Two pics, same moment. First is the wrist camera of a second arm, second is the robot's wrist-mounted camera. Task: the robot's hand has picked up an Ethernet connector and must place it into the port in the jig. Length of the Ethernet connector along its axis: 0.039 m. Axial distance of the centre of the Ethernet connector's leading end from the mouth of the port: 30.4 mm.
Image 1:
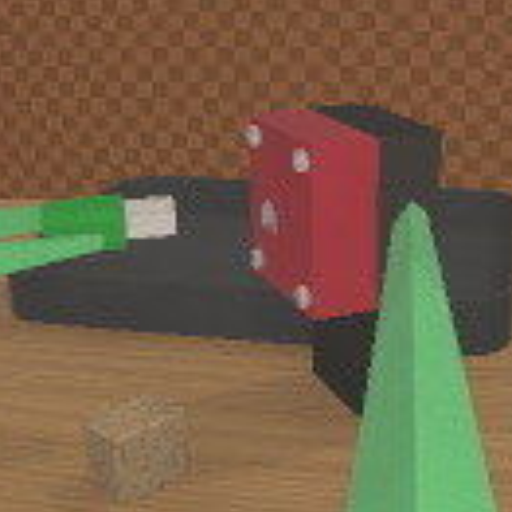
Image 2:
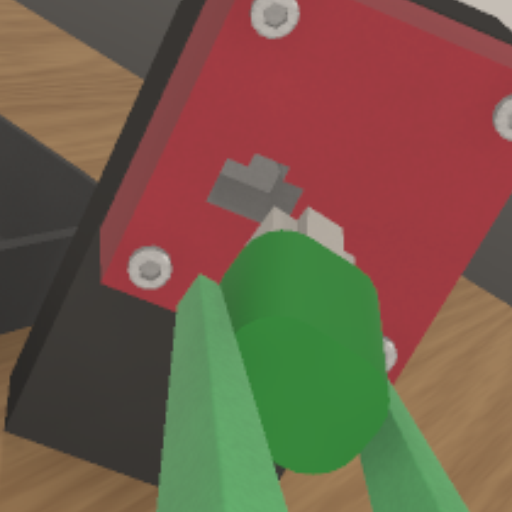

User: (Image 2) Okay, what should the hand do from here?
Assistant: Tilt the Ethernet connector's tail end 6.8° right and 5.9° farther from the camera, pivoting on its tip. Twist it 8.0° counterclockwise, as seen from its tail end. Move the Ethernet connector 3.3 mm left and 3.8 mm farther from the camera. Then slide it straight in.
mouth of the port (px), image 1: (269, 218)
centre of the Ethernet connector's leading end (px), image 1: (173, 216)
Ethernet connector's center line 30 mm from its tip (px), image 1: (73, 225)
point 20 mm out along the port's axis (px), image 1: (207, 227)
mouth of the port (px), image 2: (254, 195)
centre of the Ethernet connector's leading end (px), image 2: (298, 252)
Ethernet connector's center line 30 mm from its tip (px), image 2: (295, 356)
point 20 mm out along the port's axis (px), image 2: (270, 252)
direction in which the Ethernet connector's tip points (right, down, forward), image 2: [0.18, -0.41, 0.89]
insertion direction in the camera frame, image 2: [0.03, -0.47, 0.88]
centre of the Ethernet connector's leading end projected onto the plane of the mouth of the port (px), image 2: (269, 164)
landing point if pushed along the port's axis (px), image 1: (268, 203)

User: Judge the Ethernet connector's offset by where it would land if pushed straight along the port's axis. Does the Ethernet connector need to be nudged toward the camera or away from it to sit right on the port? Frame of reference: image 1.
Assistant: Away from it
